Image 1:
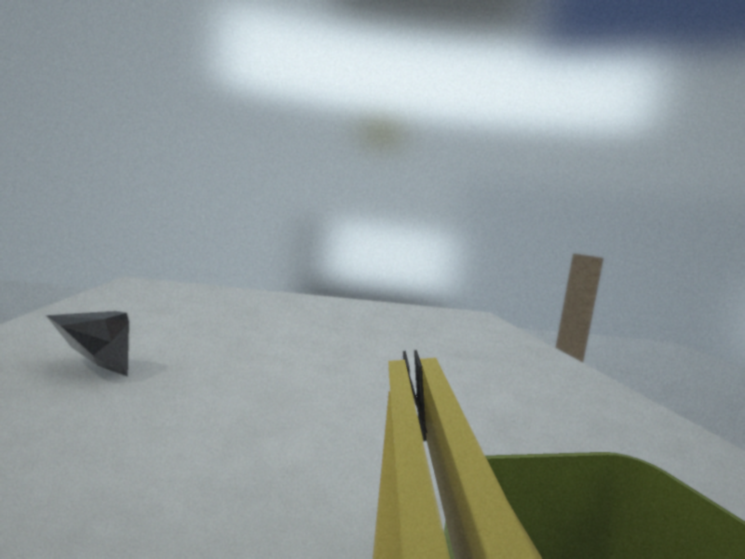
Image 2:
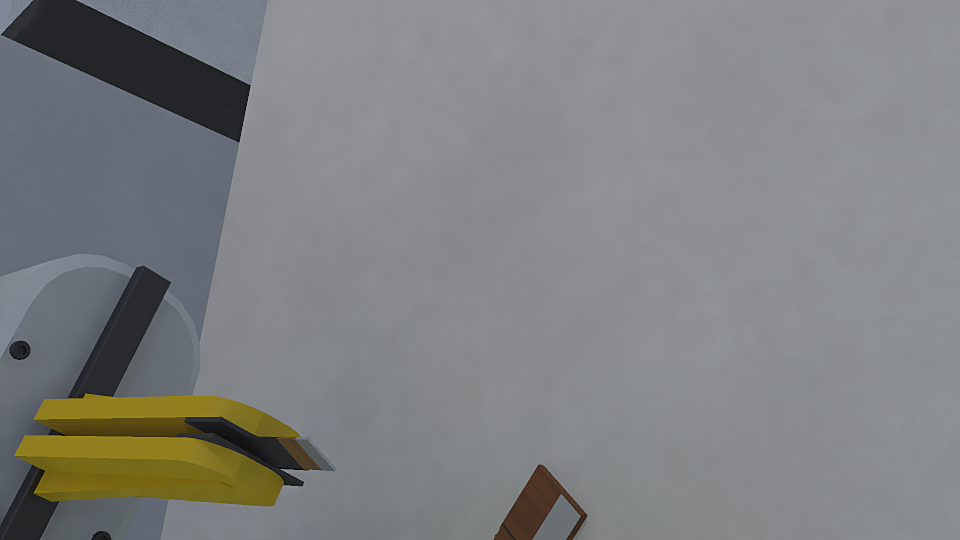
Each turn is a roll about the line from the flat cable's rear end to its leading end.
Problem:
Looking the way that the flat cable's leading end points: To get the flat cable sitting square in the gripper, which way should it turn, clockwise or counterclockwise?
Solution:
clockwise
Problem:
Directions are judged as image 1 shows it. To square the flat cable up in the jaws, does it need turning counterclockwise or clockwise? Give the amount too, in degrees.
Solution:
clockwise, 17 deg
